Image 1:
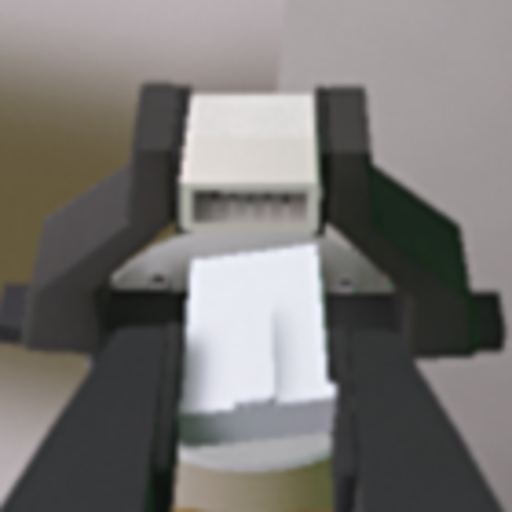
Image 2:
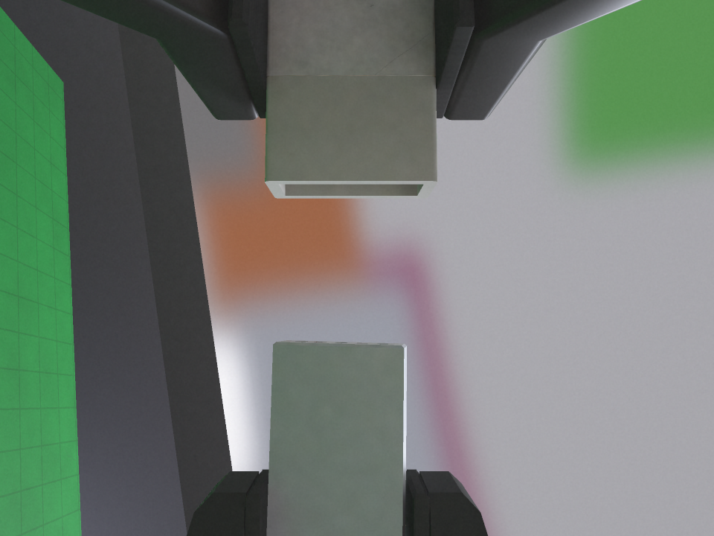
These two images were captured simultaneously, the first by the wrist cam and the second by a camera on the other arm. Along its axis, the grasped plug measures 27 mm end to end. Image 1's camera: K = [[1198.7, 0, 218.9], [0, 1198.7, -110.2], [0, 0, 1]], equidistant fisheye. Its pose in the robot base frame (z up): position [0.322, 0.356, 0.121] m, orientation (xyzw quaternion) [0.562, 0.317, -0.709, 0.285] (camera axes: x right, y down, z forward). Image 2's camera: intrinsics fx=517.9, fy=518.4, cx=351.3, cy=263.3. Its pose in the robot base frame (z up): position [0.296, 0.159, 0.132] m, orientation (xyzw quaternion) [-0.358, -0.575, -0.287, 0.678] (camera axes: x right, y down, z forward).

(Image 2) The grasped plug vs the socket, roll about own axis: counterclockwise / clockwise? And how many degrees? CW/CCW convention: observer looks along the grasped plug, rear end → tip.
Counterclockwise, 10°

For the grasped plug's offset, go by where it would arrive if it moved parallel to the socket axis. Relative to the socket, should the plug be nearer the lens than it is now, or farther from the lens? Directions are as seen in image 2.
Nearer

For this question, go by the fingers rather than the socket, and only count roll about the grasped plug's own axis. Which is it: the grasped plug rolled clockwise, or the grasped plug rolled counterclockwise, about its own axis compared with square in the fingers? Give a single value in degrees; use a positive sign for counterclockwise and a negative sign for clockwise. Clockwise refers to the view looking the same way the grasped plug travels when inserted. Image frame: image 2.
10

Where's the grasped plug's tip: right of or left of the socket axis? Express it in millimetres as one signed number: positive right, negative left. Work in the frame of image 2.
-1.2

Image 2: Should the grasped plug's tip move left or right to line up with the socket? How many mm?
Right, 1.2 mm

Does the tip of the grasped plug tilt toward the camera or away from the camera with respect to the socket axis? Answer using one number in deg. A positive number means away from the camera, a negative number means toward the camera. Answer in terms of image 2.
0

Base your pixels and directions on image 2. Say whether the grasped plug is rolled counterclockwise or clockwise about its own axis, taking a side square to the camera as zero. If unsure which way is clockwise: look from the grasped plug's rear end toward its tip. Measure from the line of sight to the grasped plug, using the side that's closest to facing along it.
Counterclockwise

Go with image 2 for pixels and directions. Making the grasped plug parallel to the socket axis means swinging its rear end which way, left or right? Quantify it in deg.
Right, 1°

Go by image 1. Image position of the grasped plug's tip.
x=257, y=266

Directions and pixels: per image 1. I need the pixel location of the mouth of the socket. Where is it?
x=249, y=208

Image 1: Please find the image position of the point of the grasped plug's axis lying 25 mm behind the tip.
x=257, y=408

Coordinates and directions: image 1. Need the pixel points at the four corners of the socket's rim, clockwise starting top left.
x=191, y=190, x=309, y=192, x=307, y=224, x=191, y=223

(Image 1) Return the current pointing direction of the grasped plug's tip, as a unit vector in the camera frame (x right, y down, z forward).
[0.02, -0.35, 0.93]

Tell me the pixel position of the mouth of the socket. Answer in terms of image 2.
x=351, y=190

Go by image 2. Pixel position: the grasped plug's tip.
x=341, y=342

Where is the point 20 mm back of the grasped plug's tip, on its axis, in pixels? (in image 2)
x=337, y=515

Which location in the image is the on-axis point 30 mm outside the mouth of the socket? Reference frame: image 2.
x=351, y=455

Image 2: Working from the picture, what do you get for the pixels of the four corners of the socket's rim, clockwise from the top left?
x=278, y=184, x=423, y=184, x=417, y=195, x=285, y=195

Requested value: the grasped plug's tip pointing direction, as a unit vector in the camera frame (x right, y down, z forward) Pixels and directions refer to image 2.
[0.02, -0.99, 0.10]

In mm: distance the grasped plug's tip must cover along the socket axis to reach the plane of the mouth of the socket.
17.8 mm

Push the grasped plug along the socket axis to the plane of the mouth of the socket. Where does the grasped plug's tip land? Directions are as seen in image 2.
x=341, y=197

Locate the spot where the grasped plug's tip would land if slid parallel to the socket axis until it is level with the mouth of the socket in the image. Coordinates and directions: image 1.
x=258, y=186
